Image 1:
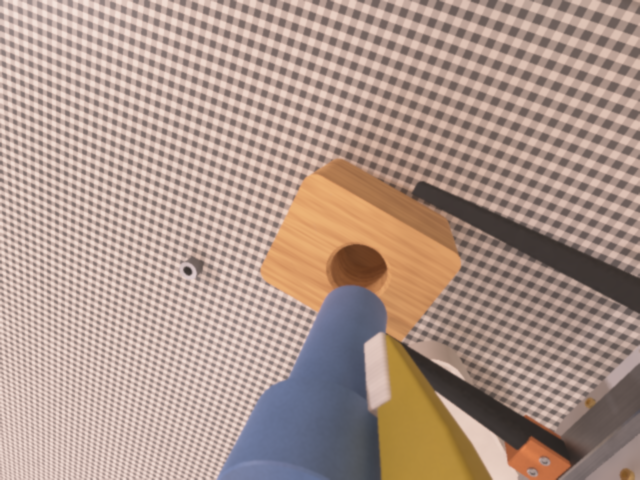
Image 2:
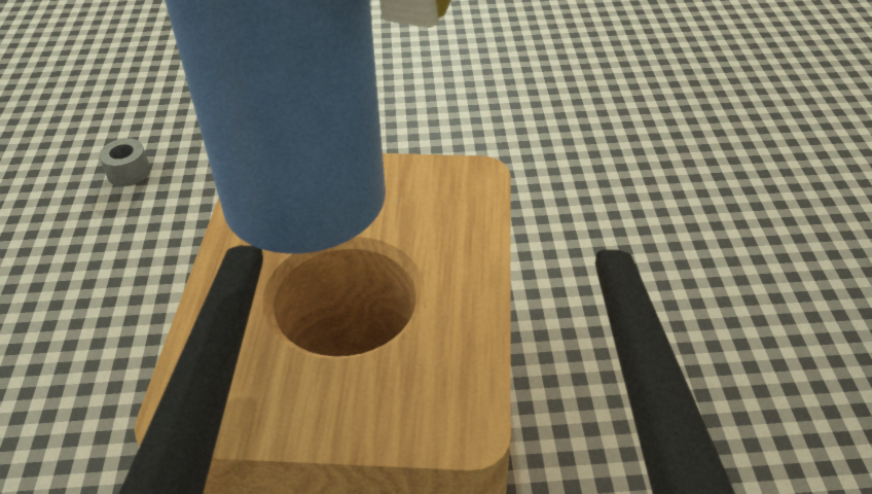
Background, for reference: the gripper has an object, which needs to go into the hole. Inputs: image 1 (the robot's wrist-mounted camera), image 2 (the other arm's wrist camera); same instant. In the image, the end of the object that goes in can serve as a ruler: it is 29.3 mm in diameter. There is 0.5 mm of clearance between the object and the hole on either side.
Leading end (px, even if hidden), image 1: (354, 312)
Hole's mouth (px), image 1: (357, 272)
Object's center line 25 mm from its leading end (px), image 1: (344, 347)
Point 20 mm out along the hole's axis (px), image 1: (351, 290)
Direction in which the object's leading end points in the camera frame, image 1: [0.24, -0.34, 0.91]
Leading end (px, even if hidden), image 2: (306, 204)
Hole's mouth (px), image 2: (344, 293)
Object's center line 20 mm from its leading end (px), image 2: (290, 114)
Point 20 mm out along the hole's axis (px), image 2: (334, 224)
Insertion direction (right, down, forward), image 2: [0.02, 0.70, 0.71]
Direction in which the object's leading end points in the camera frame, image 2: [0.02, 0.70, 0.71]
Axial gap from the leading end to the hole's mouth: 29.9 mm
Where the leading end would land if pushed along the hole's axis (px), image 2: (324, 310)
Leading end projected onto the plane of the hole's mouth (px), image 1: (363, 282)

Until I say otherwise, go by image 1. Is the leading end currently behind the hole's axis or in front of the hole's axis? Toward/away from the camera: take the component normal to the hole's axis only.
Behind

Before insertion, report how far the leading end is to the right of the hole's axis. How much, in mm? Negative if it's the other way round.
4.0

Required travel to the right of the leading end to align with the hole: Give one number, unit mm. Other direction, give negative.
-4.0

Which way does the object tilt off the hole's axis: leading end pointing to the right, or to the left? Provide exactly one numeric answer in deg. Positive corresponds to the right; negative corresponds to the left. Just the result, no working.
0.0

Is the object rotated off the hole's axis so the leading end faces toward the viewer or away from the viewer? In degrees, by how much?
0.0°
